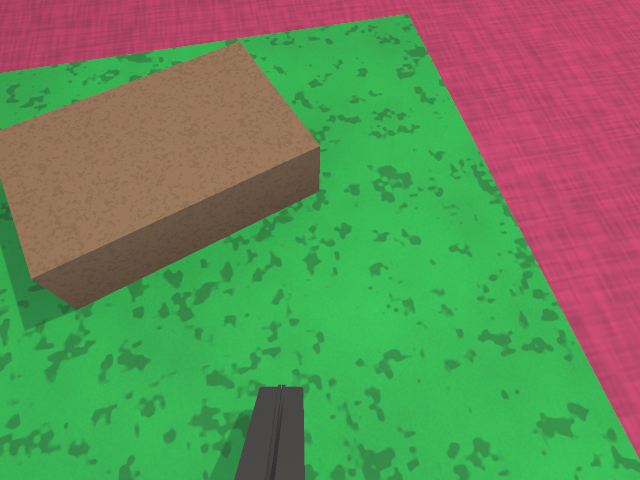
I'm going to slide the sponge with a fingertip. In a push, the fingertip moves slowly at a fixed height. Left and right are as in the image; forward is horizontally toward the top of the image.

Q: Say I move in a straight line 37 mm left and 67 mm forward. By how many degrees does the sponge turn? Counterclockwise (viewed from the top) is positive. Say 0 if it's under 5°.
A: 0

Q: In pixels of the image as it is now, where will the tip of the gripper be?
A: (185, 198)
